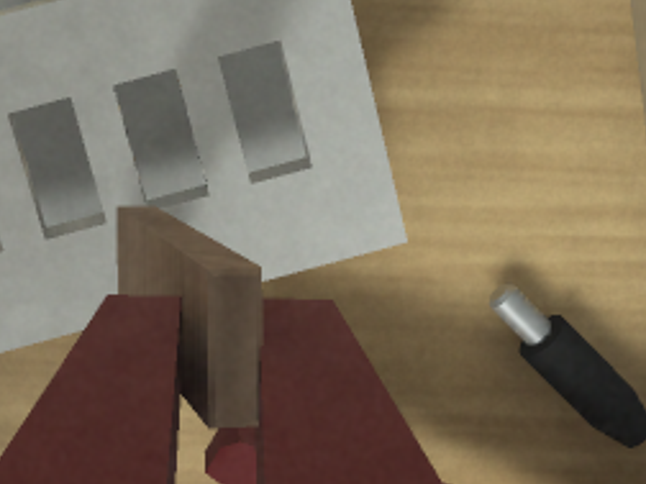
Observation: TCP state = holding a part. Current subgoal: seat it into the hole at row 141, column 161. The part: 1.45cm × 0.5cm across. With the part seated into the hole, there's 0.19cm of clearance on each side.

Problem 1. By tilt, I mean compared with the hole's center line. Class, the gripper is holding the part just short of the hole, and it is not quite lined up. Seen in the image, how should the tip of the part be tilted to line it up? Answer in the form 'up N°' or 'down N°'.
up 10°
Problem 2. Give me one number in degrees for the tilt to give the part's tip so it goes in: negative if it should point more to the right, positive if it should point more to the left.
-6°
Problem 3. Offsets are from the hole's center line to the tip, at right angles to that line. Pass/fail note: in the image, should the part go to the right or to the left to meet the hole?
To the right
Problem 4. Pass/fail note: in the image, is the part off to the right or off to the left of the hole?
Off to the left
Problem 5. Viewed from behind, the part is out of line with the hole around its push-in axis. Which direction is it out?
Clockwise
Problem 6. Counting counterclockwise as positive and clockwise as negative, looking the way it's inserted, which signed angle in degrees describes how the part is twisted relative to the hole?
-15°
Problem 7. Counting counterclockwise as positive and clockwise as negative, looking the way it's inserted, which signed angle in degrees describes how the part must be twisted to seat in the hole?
15°
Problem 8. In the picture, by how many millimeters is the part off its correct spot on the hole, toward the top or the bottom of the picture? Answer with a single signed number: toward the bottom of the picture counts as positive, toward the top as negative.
+14.7 mm
